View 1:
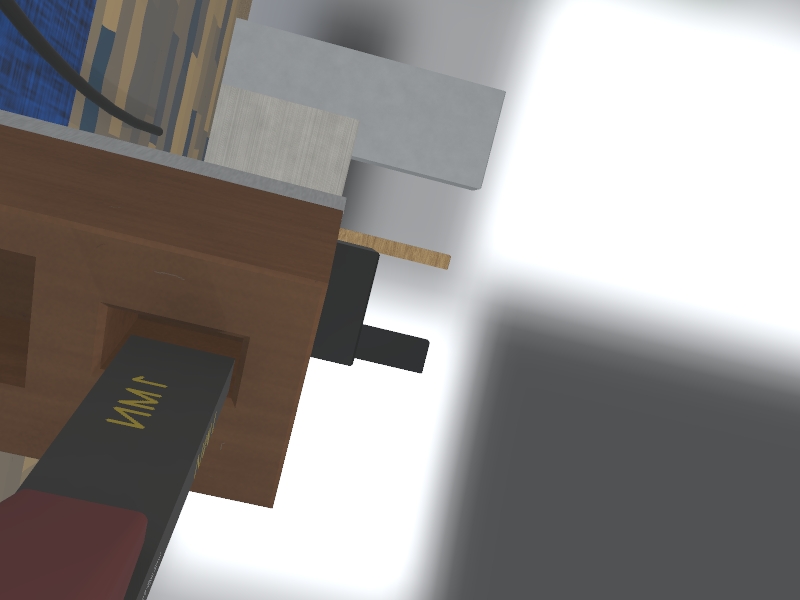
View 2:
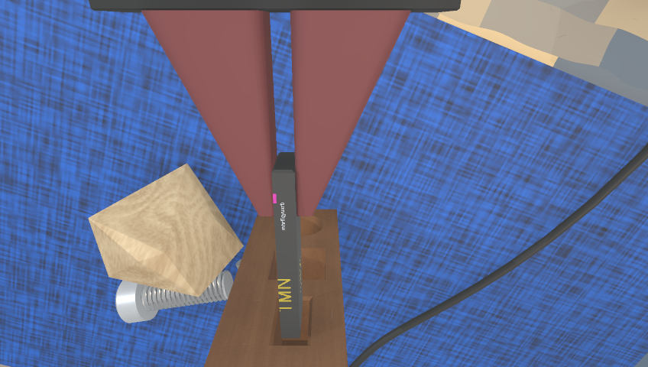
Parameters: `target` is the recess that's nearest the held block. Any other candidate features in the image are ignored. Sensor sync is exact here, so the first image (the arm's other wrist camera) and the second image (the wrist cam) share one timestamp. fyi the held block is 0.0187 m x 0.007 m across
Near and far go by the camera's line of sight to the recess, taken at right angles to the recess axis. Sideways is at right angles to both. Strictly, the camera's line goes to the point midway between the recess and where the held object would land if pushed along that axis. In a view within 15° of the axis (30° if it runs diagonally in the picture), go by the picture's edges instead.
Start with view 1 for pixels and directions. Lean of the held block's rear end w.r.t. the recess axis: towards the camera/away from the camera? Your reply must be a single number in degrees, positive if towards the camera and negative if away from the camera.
0.0
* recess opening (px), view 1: (169, 356)
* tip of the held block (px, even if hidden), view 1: (181, 361)
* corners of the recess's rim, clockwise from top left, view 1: (105, 309), (242, 341), (229, 401), (97, 371)
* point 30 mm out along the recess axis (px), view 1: (114, 450)
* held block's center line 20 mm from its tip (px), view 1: (149, 420)
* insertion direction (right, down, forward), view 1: [0.00, -0.39, 0.92]
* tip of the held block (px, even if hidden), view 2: (292, 321)
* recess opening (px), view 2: (292, 318)
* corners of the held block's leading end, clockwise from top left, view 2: (287, 306), (300, 306), (298, 338), (283, 338)
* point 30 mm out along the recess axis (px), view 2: (289, 256)
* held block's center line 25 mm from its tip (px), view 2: (290, 268)
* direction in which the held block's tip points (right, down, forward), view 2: [0.00, 0.92, 0.39]
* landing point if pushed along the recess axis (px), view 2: (292, 323)
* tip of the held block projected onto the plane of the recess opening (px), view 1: (183, 358)
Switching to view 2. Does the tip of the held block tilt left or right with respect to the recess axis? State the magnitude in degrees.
0.0°
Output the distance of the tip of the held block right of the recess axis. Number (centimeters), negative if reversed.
0.00
